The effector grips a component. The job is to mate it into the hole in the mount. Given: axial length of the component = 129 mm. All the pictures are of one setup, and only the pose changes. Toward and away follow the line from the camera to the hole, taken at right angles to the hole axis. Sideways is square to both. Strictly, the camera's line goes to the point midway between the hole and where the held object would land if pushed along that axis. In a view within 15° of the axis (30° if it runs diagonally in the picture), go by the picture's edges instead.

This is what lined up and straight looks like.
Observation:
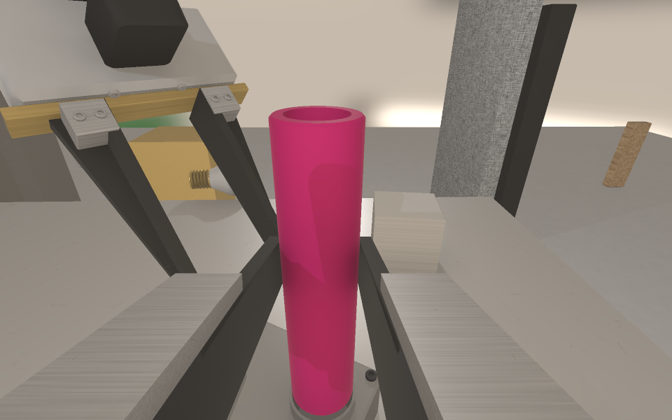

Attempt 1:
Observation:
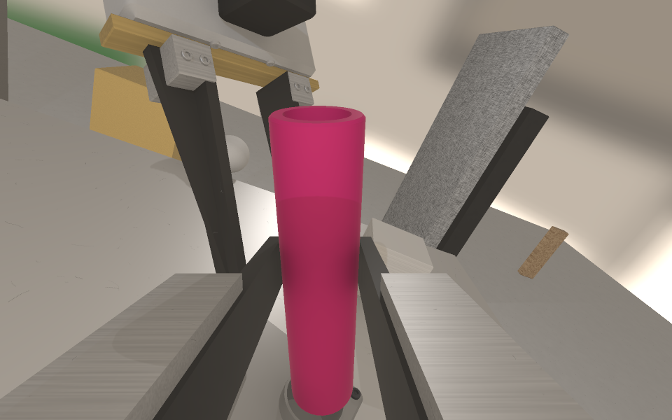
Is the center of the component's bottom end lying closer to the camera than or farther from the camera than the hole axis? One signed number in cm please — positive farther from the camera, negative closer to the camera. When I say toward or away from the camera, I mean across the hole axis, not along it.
0.00
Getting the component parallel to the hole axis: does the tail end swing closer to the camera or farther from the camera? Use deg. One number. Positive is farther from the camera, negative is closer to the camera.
11.5
